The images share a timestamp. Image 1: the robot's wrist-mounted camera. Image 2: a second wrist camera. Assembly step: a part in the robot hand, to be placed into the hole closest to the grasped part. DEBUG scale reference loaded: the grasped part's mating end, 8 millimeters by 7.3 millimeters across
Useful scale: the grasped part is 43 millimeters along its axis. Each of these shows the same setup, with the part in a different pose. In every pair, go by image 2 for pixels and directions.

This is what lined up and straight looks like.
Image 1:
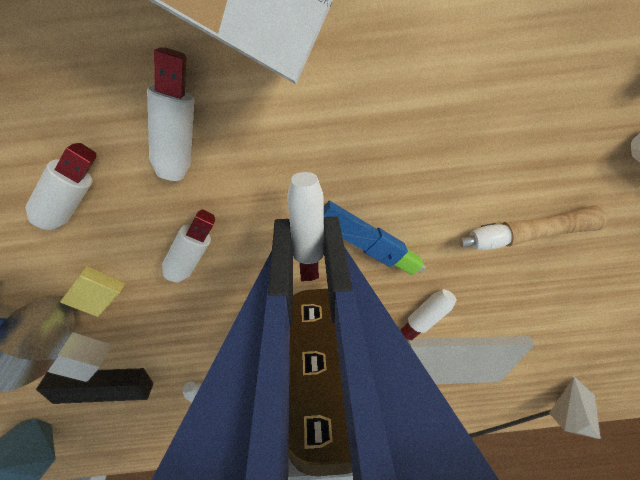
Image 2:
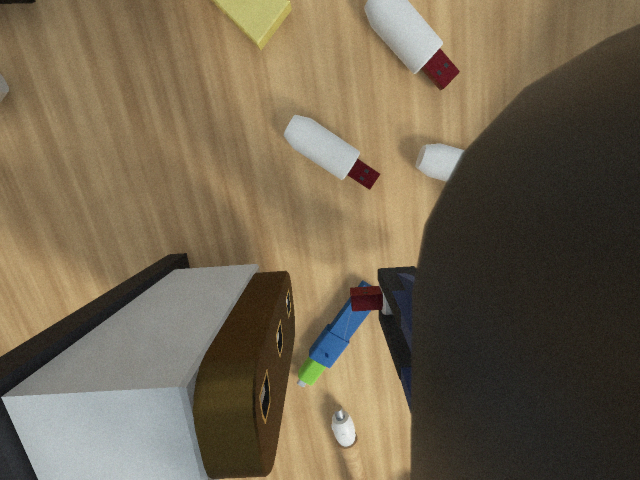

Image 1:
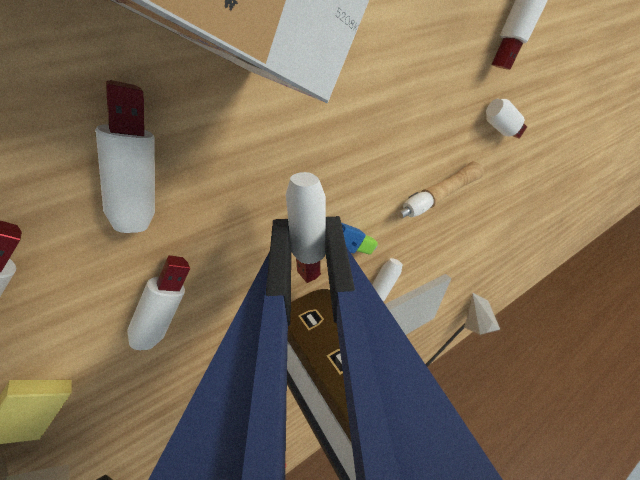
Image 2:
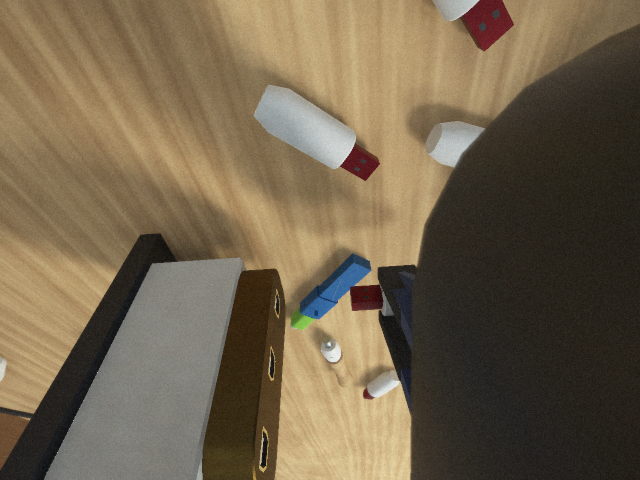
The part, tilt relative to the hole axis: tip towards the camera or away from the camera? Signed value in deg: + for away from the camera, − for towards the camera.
0.0

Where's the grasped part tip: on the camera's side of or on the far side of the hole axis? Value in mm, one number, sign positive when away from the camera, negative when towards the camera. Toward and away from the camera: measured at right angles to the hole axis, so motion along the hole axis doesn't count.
0
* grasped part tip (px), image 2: (351, 300)
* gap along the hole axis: 30 mm

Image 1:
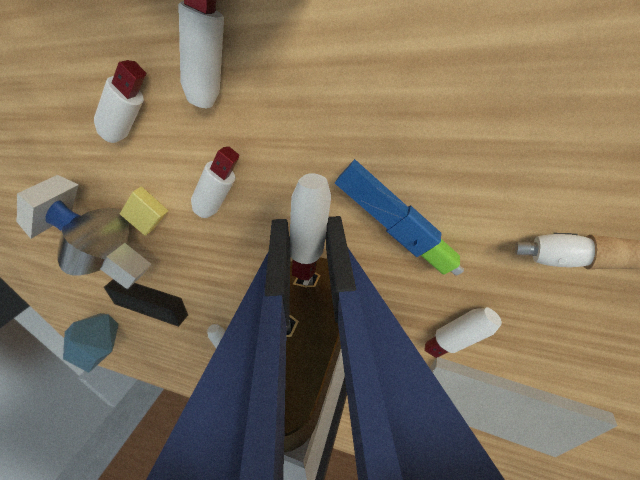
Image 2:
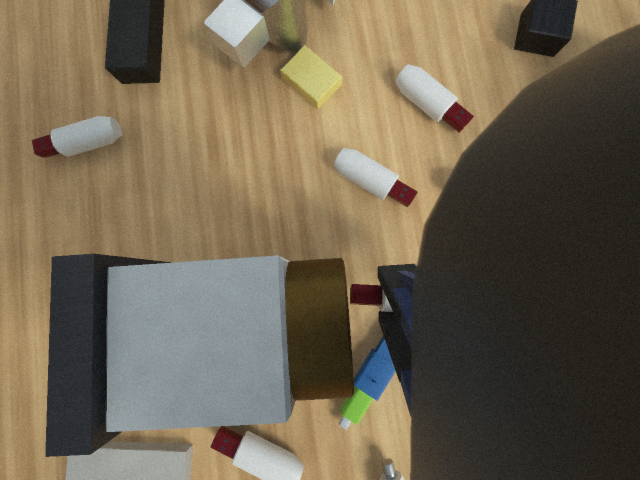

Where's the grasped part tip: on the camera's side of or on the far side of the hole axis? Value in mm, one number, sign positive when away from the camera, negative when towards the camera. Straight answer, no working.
-1
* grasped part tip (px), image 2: (350, 294)
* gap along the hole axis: 4 mm
